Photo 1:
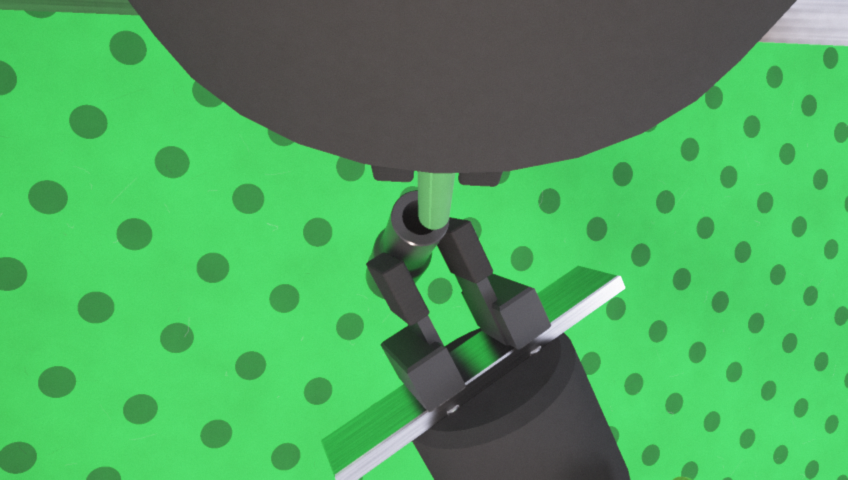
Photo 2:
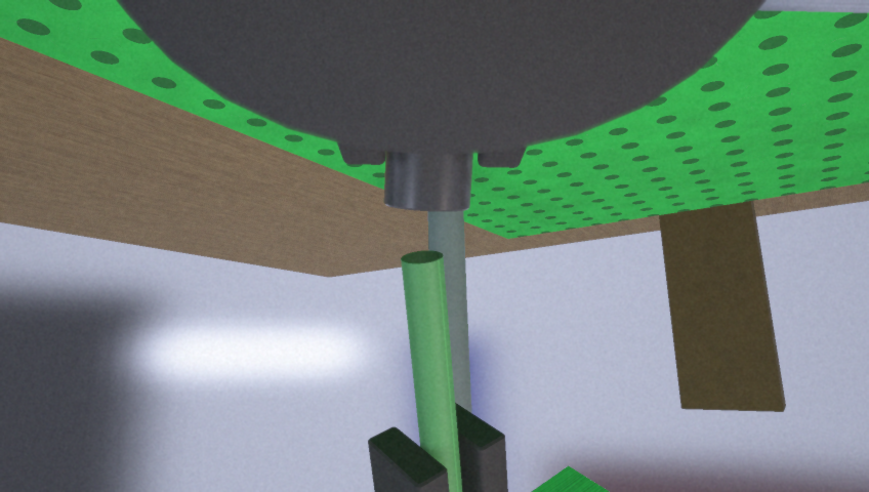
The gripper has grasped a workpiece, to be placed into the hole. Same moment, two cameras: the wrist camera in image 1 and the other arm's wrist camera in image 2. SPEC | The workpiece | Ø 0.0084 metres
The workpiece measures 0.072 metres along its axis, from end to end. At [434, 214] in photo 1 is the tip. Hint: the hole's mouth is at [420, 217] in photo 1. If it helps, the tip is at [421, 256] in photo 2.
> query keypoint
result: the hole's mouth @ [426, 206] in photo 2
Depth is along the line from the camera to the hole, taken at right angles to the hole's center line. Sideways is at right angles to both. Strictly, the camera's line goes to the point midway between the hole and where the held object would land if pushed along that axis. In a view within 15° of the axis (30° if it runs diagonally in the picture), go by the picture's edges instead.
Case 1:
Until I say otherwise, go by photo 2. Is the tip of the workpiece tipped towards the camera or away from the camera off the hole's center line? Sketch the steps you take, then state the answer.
Tip at [421, 256]
30 mm back along its center line: [434, 390]
If it were straight, that would be at [414, 397]
The difference has a component of 6.6 px away from the camera
At about 2.16 px/mm, that's 6.6 / 2.16 = 3.1 mm
Its back end leans asin(3.1 / 30) = 6° that way, so its tip points towards the camera
=> Towards
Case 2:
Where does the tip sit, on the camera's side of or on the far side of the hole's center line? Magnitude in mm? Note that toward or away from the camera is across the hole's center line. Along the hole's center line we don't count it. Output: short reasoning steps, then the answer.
Photo 2: tip at [421, 256], hole at [426, 206]
Photo 1: tip at [434, 214], hole at [420, 217]
Let g be the gap along the axis, d the offset away from photo 2's camera, and s the offset to the right in photo 2
s ≈ -0.4 mm
In photo 2 it looks 10.0 mm out along the axis: 0.99 g - 0.11 d = 10.0
In photo 1 it looks 2.9 mm across the axis (right is positive): -0.86 d - 0.52 s = 2.9
Solving: g = 9.8 mm, d = -3.1 mm
=> Camera's side, 3.1 mm
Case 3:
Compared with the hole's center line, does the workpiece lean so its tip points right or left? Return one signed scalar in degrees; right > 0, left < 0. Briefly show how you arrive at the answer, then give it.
Tip at [421, 256]
30 mm back along its center line: [434, 390]
If it were straight, that would be at [414, 397]
The difference has a component of 19.6 px right
At about 4.74 px/mm, that's 19.6 / 4.74 = 4.1 mm
Its back end leans asin(4.1 / 30) = 8° that way, so its tip points left
=> -8
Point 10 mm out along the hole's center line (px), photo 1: [426, 205]
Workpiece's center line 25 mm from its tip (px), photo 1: [436, 177]
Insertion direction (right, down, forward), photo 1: [-0.16, 0.29, 0.94]
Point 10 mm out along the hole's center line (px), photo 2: [424, 255]
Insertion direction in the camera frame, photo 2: [0.05, -0.98, -0.17]
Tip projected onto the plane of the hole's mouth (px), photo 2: [424, 208]
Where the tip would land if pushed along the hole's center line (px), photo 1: [427, 225]
